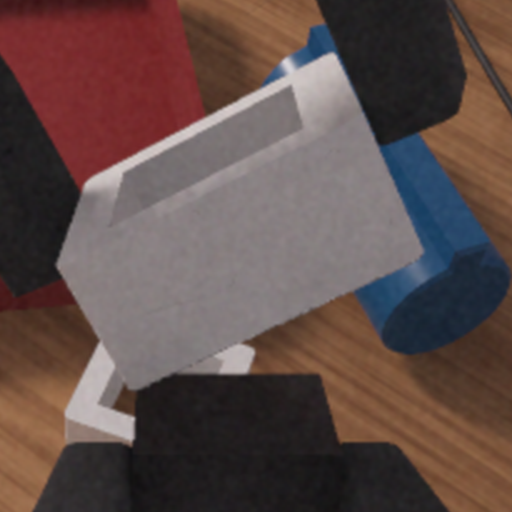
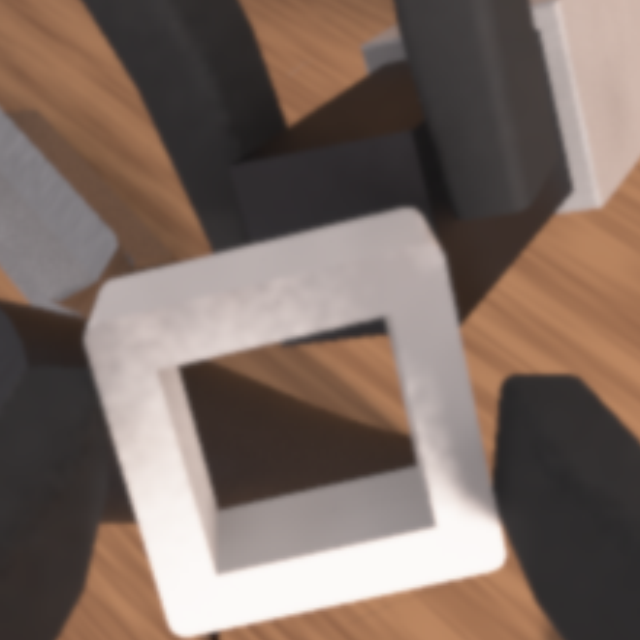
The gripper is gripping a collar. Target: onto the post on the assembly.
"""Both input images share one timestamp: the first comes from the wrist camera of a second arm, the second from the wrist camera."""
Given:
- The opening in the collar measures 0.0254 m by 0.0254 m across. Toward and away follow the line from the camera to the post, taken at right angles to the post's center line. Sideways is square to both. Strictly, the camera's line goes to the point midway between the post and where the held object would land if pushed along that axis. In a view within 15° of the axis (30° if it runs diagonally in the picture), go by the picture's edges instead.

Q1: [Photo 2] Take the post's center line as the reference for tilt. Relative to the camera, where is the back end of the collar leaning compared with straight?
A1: Toward the camera
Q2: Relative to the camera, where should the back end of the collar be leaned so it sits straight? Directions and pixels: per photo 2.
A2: Away from the camera
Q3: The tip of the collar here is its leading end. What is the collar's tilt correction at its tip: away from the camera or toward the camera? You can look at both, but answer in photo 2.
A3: The tip needs 24° toward the camera.
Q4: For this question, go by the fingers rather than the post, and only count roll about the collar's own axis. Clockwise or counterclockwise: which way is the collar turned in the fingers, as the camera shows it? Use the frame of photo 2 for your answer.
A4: counterclockwise
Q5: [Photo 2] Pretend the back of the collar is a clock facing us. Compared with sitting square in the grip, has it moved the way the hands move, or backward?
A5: It has moved backward, 15°.
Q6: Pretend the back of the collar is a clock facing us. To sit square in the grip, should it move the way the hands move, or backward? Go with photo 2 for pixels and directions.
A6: It should move the way the hands move, 15°.
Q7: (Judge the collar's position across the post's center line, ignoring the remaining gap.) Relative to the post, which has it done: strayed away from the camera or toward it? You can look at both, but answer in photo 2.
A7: away
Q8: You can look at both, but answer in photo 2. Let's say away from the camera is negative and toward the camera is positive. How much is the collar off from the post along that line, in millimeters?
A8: -11.3 mm
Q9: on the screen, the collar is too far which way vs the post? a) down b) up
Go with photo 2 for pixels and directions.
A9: a
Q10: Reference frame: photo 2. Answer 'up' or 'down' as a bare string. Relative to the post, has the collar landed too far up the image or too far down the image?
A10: down
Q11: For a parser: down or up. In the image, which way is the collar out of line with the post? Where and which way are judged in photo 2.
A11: down
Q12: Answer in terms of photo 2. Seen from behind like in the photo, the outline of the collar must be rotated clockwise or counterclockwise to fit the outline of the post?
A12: counterclockwise
